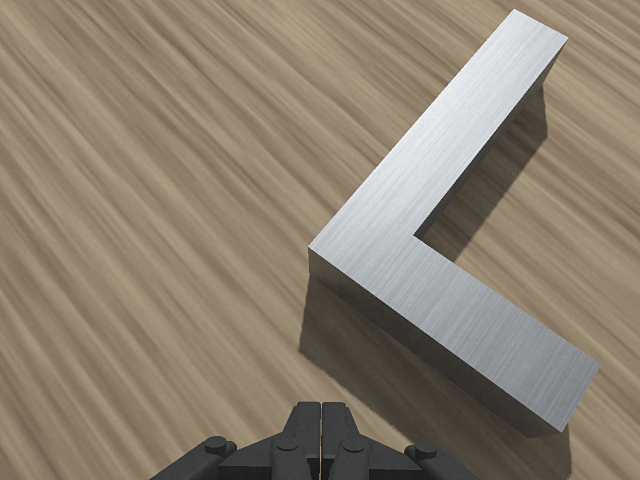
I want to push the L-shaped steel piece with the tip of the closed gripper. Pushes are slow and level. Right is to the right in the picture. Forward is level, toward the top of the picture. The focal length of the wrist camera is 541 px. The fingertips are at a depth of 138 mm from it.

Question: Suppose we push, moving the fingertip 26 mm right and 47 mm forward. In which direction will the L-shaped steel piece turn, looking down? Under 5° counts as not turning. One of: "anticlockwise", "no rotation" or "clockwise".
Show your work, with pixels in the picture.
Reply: The push goes from (320, 449) to (411, 276).
In the picture, it goes mostly up.
The center of mass is at (451, 209).
The push's line passes through the center of mass.
Pushing up, through the center of mass, slides it with almost no turn.
Answer: no rotation
